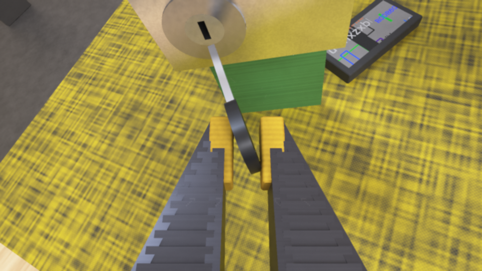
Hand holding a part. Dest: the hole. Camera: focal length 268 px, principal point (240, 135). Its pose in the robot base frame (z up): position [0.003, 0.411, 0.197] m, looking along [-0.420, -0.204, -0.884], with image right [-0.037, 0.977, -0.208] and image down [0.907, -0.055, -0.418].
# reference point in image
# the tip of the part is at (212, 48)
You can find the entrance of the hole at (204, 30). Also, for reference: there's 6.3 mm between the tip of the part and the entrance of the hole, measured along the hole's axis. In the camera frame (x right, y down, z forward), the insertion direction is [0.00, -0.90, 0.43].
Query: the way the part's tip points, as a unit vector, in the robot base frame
[-0.94, -0.34, -0.07]
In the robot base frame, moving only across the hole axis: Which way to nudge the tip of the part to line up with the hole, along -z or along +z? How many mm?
+z, 2.8 mm
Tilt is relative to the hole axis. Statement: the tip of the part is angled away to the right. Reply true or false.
false
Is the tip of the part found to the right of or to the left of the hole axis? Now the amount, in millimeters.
Right, 3.3 mm
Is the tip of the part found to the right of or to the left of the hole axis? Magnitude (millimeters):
Right, 3.3 mm
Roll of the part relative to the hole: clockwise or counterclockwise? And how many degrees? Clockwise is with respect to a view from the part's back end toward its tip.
Counterclockwise, 1°
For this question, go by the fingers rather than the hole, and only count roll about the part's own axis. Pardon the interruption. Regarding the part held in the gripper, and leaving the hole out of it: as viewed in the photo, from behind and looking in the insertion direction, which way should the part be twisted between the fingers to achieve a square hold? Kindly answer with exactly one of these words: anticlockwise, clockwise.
clockwise
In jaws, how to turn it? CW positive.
+14°
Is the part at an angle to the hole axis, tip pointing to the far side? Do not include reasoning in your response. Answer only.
Yes
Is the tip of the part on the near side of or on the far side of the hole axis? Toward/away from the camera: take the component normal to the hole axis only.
Far side
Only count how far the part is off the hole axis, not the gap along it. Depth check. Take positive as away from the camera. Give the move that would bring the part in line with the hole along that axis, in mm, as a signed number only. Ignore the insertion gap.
-1.8
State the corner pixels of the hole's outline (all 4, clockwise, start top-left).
(197, 21), (204, 20), (211, 38), (205, 39)
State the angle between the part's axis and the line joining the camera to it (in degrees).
39°
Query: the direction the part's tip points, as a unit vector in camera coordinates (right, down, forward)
[-0.28, -0.80, 0.53]
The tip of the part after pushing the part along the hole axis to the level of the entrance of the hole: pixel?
(213, 35)
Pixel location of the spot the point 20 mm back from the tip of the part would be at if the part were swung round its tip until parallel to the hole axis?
(209, 95)
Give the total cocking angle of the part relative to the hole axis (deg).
18°
